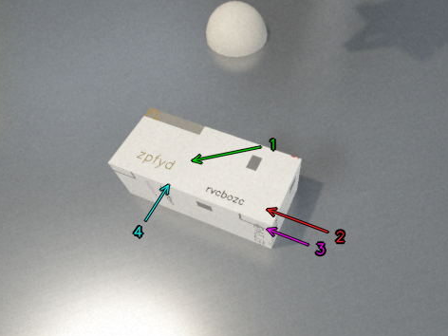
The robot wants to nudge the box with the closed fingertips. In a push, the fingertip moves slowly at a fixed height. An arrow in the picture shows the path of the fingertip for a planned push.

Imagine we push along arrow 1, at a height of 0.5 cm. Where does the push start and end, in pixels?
From [260, 147] to [193, 160]

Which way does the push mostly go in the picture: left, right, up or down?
left

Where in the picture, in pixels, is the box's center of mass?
[209, 177]

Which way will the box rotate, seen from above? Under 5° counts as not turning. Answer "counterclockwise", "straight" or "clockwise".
counterclockwise
